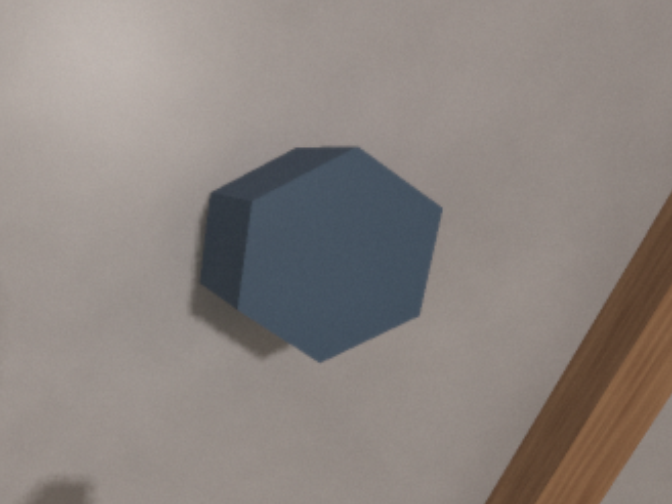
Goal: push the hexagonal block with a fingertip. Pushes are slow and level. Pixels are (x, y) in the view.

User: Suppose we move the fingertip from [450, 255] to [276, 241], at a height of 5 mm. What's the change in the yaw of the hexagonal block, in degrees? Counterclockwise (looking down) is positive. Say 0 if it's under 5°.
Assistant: 0
